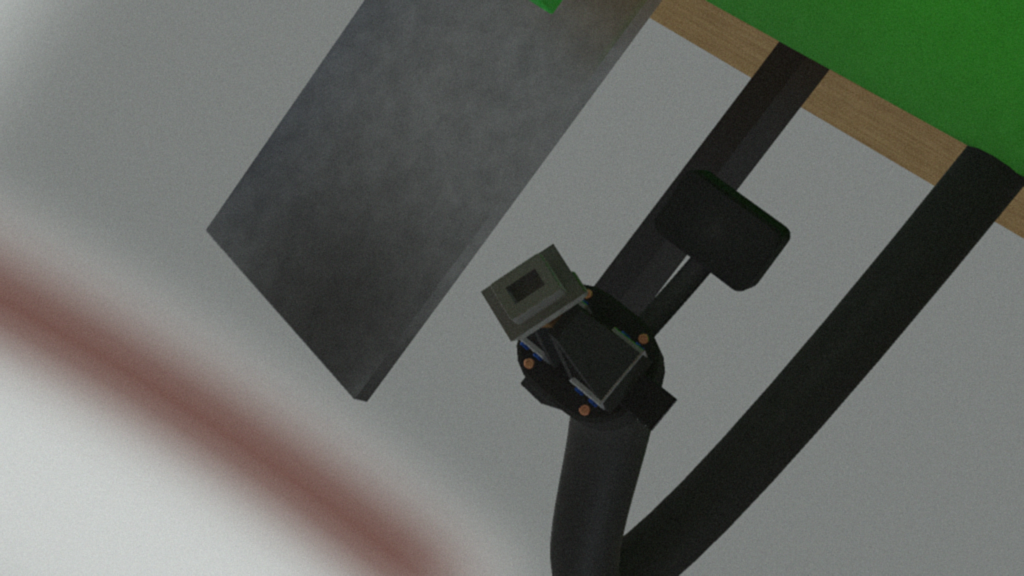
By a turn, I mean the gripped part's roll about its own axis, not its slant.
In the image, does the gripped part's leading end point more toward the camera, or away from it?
Toward
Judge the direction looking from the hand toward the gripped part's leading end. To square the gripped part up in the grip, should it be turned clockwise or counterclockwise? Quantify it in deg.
Clockwise, 18°
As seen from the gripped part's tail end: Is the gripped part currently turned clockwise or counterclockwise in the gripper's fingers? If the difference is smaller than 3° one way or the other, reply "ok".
Counterclockwise
